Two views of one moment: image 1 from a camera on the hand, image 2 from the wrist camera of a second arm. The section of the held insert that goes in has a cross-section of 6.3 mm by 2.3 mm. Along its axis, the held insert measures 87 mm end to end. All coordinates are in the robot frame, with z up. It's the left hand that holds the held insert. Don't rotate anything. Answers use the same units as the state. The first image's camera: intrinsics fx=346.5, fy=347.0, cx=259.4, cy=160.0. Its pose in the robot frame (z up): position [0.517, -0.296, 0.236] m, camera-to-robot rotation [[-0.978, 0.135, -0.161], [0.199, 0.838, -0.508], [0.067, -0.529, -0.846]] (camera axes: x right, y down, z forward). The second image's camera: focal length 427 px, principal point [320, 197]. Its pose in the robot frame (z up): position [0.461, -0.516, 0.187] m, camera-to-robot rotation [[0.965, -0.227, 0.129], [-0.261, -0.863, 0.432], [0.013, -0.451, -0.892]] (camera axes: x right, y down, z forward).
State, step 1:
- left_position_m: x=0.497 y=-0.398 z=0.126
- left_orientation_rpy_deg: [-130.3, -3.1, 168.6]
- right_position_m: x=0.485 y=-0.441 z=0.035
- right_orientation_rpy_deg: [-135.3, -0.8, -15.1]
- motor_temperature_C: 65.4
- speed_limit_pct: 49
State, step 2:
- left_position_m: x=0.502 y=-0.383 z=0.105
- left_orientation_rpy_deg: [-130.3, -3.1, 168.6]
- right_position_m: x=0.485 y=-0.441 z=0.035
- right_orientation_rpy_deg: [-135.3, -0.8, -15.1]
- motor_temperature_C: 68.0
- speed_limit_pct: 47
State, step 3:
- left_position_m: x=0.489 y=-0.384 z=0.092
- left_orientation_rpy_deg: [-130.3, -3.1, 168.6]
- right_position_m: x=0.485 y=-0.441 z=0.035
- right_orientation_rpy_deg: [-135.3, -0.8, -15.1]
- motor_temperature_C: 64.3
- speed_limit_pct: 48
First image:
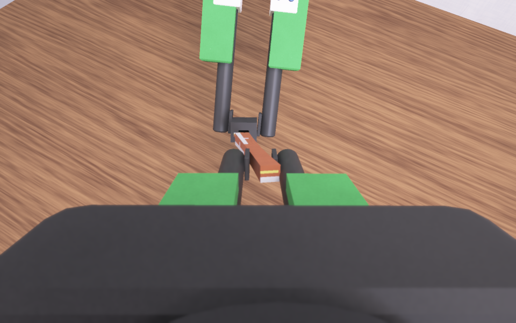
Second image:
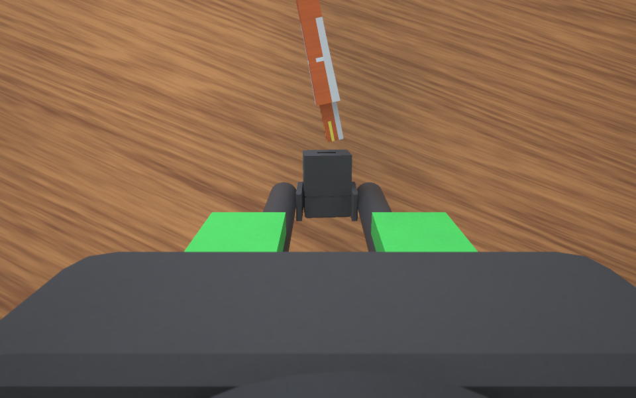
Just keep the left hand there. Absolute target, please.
x=0.489 y=-0.384 z=0.092
